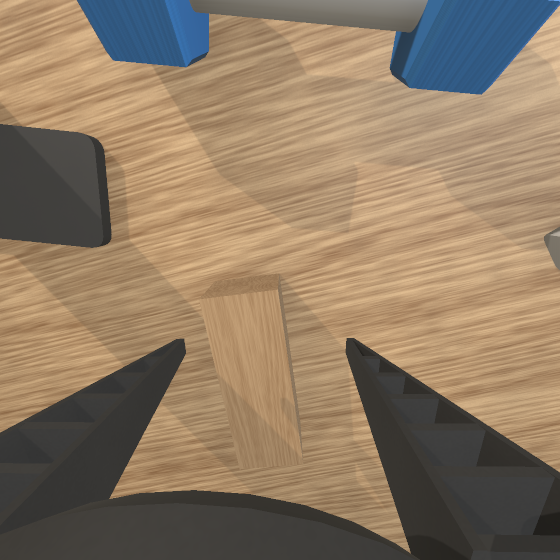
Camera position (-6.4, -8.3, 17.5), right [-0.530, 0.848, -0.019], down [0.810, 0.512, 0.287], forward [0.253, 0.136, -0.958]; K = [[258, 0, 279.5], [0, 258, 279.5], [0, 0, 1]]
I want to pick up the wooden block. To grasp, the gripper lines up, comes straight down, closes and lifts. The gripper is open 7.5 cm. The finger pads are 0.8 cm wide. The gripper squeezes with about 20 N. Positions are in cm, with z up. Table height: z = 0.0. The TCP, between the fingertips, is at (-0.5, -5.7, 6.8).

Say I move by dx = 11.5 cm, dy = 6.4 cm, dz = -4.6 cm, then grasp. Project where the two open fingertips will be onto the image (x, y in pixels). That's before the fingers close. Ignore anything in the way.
(215, 462) and (311, 463)

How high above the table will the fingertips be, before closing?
2.2 cm

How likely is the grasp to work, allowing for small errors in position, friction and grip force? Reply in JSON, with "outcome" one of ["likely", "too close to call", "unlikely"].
{"outcome": "unlikely"}
